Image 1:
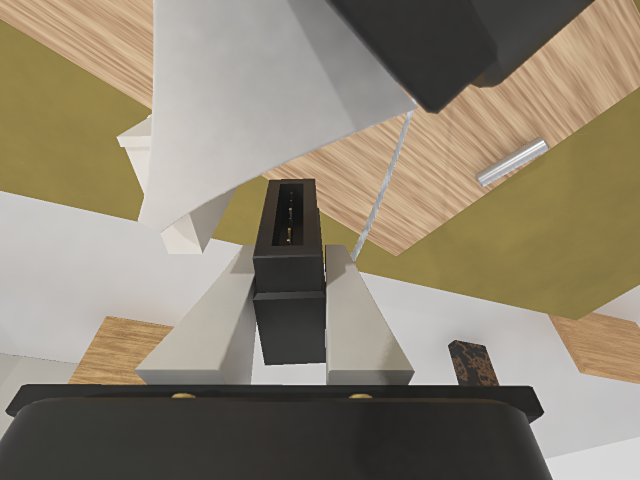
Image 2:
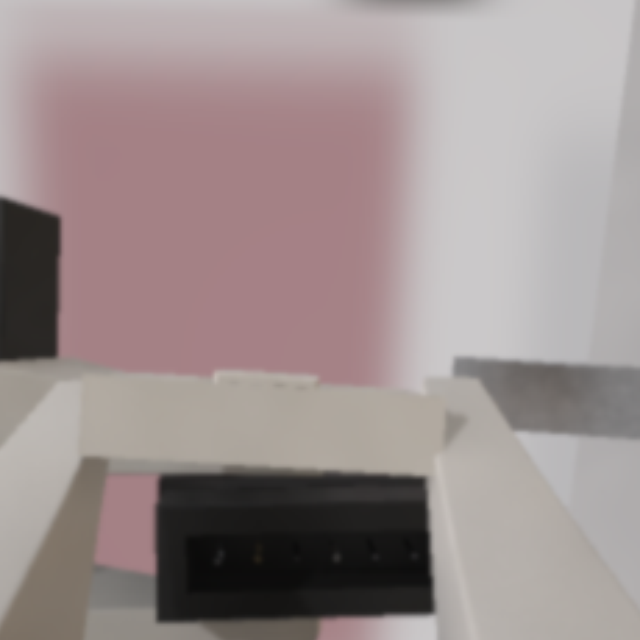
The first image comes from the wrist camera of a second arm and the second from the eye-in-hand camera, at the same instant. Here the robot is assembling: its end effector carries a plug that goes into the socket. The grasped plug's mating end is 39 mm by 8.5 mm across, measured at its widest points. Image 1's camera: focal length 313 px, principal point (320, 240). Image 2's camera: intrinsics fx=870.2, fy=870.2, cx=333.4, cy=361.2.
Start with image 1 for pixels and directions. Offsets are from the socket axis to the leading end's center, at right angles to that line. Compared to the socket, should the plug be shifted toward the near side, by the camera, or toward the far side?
Toward the far side, 1.8 mm.
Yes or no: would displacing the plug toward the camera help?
No
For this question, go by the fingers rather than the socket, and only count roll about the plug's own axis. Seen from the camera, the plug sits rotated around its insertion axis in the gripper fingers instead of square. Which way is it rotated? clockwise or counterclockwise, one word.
clockwise
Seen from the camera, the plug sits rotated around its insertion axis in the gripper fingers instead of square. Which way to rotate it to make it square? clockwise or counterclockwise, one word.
counterclockwise
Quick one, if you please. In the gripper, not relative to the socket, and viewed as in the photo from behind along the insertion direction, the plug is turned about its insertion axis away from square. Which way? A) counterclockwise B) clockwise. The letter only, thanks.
B
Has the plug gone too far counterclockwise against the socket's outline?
No
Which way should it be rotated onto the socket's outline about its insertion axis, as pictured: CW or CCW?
CCW
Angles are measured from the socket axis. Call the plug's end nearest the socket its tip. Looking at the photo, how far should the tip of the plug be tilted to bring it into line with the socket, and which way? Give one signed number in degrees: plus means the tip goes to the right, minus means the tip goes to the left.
-2°
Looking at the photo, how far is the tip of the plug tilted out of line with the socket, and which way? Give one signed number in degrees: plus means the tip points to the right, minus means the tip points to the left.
2°
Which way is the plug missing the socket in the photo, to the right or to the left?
It's missing it to the left.
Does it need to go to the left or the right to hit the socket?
right
